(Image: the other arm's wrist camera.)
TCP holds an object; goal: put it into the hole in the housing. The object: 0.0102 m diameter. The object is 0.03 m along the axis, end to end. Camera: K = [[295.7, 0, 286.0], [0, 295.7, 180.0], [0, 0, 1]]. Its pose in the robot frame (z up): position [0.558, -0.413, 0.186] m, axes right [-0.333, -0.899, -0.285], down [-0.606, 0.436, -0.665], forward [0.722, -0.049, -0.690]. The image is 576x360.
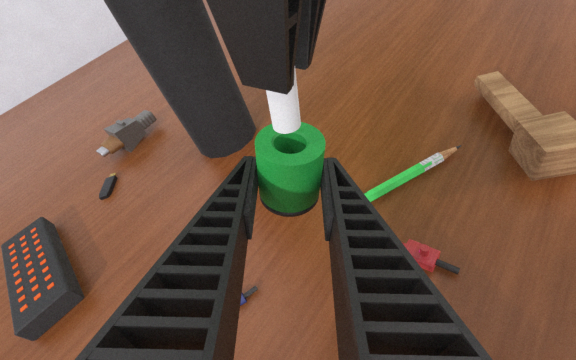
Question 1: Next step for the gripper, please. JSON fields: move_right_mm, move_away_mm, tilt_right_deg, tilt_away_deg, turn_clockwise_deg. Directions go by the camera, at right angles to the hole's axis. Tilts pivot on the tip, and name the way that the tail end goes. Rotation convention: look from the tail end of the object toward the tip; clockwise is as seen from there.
{"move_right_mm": 1.3, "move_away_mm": 1.2, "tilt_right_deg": 7, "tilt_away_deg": 0, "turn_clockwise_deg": 0}
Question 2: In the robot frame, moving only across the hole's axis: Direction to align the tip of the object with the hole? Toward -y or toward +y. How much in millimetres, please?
1.6 mm -y
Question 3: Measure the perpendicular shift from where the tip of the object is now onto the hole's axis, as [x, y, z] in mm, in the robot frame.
[0.7, -1.6, -0.4]
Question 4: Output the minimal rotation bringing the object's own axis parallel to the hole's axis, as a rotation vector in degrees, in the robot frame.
[7, -3, 0]
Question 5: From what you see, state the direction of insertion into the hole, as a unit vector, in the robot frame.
[0.11, 0.27, -0.96]
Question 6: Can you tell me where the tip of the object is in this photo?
(286, 124)
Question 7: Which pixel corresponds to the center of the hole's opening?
(290, 141)
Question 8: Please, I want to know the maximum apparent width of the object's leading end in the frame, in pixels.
28
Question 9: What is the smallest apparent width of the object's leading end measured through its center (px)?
17
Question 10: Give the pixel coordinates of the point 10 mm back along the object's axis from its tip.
(283, 100)
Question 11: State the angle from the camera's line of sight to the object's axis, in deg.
55
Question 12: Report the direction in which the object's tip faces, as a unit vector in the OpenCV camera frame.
[0.12, 0.69, 0.72]
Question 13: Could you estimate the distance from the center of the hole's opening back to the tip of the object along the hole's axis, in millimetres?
8.5
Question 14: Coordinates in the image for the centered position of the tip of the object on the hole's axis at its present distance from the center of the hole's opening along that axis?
(290, 123)
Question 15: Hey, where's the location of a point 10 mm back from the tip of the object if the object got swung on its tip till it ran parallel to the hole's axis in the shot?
(287, 100)
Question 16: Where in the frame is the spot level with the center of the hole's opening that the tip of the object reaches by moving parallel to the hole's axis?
(286, 143)
